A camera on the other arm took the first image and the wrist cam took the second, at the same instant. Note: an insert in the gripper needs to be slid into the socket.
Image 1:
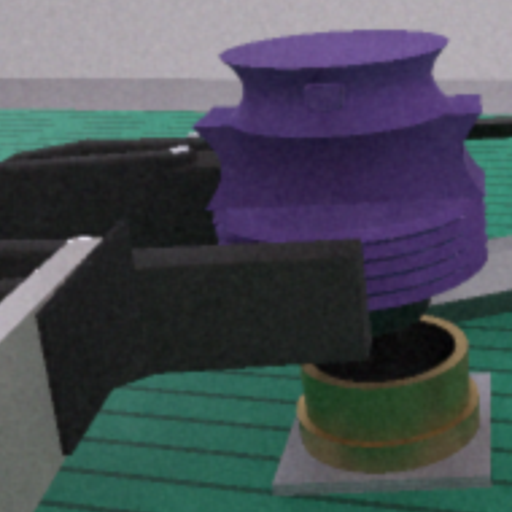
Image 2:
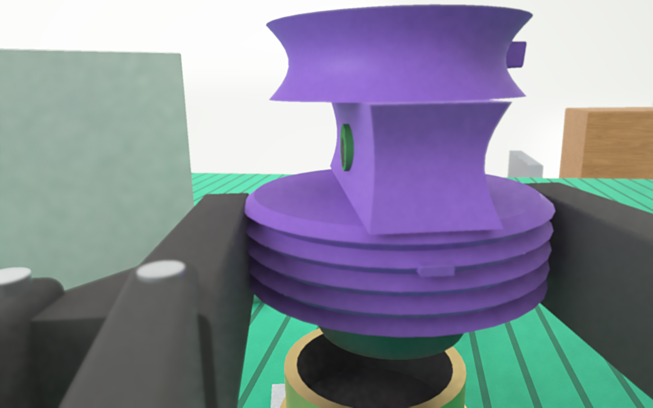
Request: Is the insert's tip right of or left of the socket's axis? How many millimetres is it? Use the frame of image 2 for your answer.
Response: 3.4 mm right
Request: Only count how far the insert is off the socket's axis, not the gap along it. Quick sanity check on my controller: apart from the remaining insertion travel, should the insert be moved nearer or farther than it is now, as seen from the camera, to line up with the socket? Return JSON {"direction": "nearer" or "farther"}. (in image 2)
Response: {"direction": "farther"}
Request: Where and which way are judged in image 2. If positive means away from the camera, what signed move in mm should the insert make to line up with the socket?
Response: +2.9 mm
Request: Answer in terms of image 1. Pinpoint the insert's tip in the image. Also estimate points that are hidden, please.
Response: (363, 310)
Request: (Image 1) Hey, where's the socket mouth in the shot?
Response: (383, 348)
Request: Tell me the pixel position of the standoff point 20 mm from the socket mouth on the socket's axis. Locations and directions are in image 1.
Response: (376, 268)
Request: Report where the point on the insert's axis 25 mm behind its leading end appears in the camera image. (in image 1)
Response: (352, 204)
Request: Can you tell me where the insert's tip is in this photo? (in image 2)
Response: (390, 321)
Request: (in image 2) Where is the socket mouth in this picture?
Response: (373, 361)
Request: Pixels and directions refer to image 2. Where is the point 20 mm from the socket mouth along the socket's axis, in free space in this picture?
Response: (374, 276)
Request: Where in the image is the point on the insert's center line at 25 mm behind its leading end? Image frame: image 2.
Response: (391, 204)
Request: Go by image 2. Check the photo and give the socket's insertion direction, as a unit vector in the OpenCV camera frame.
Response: [0.02, 0.97, 0.24]
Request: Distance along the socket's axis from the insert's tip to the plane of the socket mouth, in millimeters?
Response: 11.2 mm
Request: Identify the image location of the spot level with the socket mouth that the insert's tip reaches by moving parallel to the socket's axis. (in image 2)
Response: (389, 369)
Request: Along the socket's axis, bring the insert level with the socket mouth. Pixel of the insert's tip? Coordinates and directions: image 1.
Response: (367, 354)
